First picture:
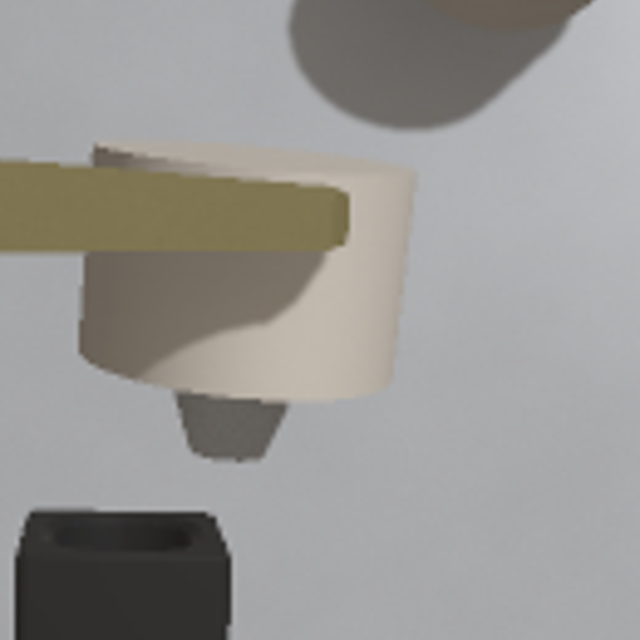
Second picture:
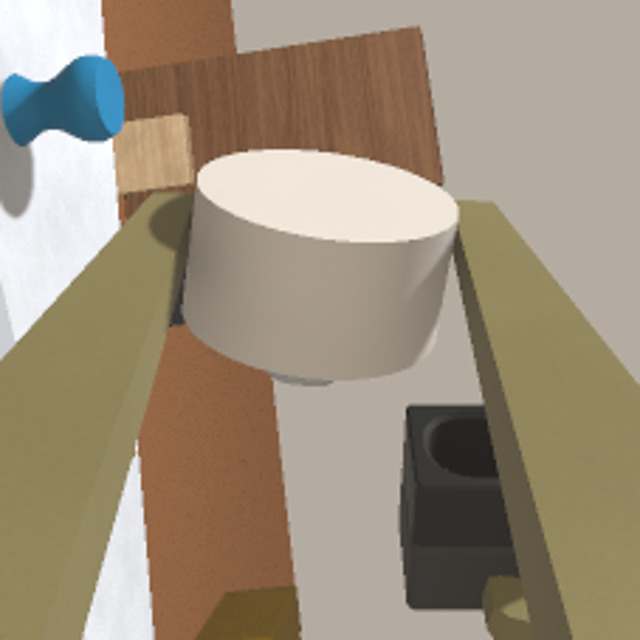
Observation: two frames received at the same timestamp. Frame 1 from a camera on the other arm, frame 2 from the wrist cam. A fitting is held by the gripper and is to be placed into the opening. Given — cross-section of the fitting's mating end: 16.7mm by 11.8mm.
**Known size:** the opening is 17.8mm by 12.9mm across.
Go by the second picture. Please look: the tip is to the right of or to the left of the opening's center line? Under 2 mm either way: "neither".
left

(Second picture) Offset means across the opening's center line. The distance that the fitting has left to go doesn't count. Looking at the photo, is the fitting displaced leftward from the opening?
Yes

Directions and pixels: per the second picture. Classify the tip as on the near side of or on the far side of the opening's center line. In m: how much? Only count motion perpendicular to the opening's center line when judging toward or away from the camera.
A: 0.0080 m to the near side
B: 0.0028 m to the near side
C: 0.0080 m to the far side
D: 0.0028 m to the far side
C

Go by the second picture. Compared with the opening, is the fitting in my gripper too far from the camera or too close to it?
It's too far from the camera.

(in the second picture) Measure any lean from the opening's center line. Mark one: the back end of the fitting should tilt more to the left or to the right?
left

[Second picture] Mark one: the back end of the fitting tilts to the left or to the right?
right

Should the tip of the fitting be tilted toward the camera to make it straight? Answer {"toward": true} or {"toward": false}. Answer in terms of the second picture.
{"toward": false}

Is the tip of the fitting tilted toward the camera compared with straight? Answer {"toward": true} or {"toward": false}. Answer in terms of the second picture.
{"toward": true}
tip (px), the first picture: [225, 448]
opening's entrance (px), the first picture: [122, 531]
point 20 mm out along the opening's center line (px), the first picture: [127, 309]
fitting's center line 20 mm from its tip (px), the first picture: [243, 261]
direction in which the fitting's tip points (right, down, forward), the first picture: [-0.08, 0.97, 0.24]
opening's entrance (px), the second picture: [486, 442]
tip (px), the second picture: [301, 370]
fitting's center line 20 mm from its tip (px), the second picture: [319, 256]
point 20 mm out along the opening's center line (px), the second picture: [498, 328]
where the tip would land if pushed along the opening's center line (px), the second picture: [301, 392]
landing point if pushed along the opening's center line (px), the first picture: [224, 487]

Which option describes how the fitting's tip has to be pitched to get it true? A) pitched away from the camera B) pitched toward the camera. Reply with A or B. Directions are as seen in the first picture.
B

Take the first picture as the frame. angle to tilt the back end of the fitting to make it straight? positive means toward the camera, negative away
-6°
